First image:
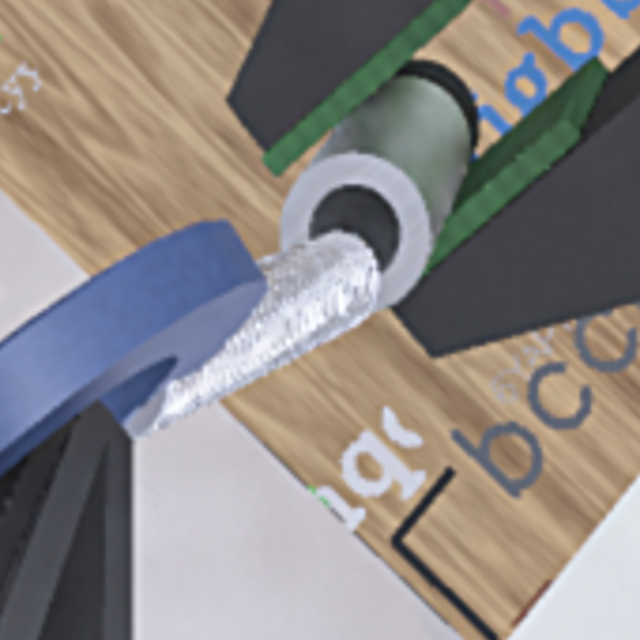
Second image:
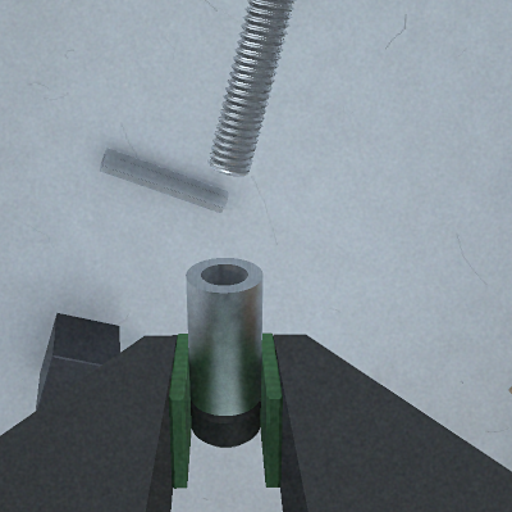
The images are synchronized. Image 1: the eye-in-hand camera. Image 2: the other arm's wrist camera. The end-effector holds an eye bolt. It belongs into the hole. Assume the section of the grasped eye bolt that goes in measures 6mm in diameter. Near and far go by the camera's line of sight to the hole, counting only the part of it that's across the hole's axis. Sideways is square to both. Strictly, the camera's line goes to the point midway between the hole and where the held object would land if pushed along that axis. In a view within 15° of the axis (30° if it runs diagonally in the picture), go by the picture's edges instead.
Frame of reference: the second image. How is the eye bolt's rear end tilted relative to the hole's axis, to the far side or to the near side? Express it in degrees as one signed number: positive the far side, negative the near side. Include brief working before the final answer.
If it were straight, the eye bolt would be seen about 71° from end-on
It's seen about 72° from end-on
Its rear end leans 72 - 71 = 1° to the far side, so its tip points to the near side
Answer: +1

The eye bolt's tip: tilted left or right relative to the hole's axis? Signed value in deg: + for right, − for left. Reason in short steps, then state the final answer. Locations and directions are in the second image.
Tip at (228, 168)
20 mm back along its center line: (267, 15)
If it were straight, that would be at (227, 11)
The difference has a component of 40.9 px right
At about 8.19 px/mm, that's 40.9 / 8.19 = 5.0 mm
Its rear end leans asin(5.0 / 20) = 14° that way, so its tip points left
Answer: -14

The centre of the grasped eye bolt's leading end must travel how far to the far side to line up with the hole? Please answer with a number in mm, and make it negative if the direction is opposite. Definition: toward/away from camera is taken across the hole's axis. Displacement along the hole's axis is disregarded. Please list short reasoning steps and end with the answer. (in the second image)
The second image: tip at (228, 168), hole at (224, 274)
The first image: tip at (339, 279), hole at (354, 233)
Let g be the gap along the axis, d the offset away from the second image's camera, and s the offset to the right in the second image
s ≈ 0.6 mm
In the second image it looks 14.2 mm out along the axis: 0.89 g + 0.45 d = 14.2
In the first image it looks 2.8 mm out along the axis: 0.37 g + 0.89 d - 0.28 s = 2.8
Solving: g = 18.1 mm, d = -4.2 mm
Answer: +4.2

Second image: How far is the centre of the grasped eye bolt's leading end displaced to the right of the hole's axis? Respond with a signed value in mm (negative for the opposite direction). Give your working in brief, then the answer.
Tip at (228, 168), hole at (224, 274)
Gap along the axis ≈ 18.0 mm
Pushed straight in, it lands at (228, 287)
Its miss has a component of 4.3 px right
Scale that way ≈ 6.77 px/mm
Offset = 4.3 / 6.77 = 0.6 mm
Answer: +0.6

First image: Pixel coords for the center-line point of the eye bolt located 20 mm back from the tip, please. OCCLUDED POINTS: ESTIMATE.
(205, 341)

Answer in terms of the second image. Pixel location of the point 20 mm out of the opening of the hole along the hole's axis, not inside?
(223, 144)

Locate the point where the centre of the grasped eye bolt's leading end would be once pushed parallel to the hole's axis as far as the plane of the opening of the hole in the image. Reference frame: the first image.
(389, 189)

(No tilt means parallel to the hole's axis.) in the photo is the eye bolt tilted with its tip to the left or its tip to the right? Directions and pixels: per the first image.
right

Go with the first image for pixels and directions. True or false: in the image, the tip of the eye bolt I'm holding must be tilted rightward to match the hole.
False

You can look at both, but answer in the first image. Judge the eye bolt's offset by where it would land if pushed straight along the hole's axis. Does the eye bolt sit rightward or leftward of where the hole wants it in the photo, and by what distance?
Rightward, 0.7 mm

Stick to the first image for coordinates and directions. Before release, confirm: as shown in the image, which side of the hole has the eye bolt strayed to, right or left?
Right
